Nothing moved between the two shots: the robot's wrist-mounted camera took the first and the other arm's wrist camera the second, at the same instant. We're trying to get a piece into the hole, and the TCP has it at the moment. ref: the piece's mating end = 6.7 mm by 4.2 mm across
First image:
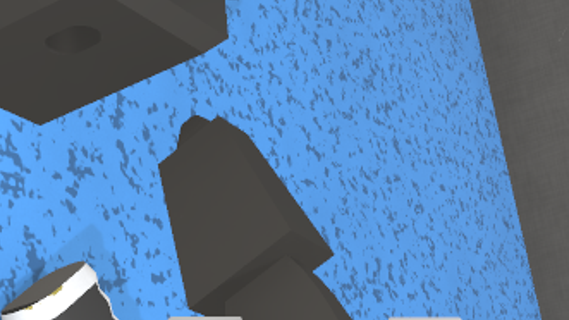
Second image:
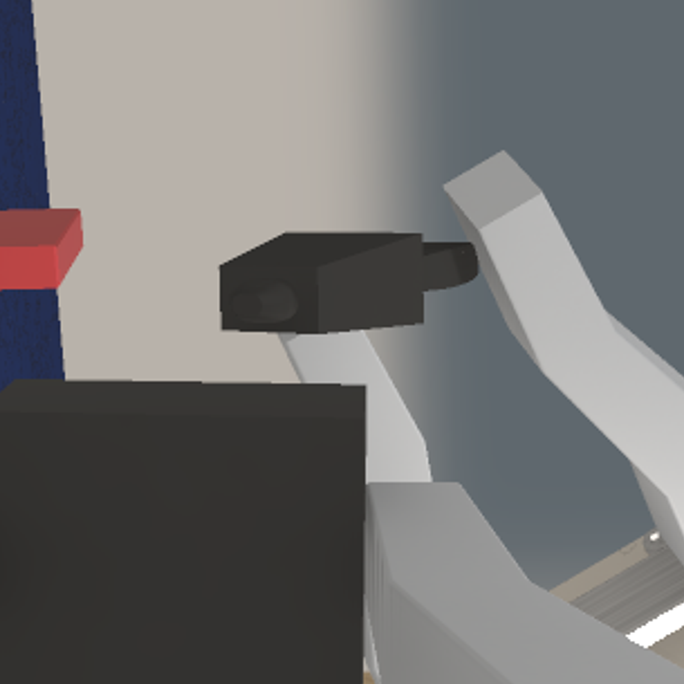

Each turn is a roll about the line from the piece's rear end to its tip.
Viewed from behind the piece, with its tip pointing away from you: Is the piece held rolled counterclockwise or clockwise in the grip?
counterclockwise
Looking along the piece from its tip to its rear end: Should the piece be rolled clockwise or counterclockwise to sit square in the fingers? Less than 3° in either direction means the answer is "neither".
counterclockwise
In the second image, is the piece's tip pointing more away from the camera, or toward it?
toward
